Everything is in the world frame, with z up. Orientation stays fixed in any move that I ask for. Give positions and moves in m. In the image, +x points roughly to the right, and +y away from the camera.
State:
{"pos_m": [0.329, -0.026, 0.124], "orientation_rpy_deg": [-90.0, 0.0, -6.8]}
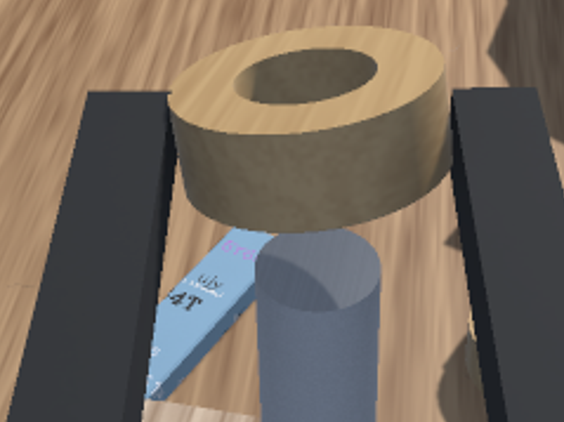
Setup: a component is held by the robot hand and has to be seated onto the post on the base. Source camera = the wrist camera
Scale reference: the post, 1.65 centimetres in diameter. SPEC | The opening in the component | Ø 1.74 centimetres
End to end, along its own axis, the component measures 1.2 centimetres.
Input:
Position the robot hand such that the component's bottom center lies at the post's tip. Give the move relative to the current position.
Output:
[0.000, 0.000, -0.016]

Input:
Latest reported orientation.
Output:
[-90.0, 0.0, -6.8]
